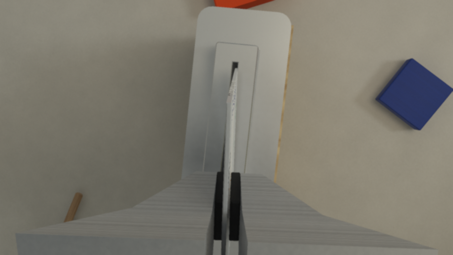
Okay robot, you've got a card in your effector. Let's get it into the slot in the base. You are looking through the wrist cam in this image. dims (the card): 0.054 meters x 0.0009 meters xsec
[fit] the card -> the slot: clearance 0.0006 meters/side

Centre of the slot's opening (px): (227, 135)
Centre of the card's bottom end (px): (233, 141)
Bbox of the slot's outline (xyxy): [217, 62, 238, 207]
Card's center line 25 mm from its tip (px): (231, 159)
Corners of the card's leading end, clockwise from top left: (235, 72), (237, 72), (232, 207), (229, 207)
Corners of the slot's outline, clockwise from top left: (232, 62), (238, 63), (222, 207), (217, 206)
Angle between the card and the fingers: 8.9 deg
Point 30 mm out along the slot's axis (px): (217, 142)
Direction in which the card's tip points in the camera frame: [0.04, -0.19, 0.98]
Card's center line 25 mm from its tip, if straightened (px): (226, 148)
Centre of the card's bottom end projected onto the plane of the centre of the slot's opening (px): (234, 141)
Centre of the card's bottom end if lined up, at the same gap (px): (226, 136)
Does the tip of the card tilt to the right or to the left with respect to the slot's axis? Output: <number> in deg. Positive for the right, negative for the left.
-3.8
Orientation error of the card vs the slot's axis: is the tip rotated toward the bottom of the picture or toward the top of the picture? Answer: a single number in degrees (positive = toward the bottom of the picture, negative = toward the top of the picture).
-8.2
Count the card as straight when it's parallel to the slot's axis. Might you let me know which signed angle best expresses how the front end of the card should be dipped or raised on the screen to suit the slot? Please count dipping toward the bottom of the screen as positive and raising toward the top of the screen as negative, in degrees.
+8.2°
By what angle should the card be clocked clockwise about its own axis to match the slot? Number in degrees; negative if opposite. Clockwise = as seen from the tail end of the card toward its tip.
3.5
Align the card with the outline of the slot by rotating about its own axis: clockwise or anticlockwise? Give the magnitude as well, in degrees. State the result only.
3.5 deg clockwise
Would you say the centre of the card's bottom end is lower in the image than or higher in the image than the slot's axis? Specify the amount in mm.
2 mm lower
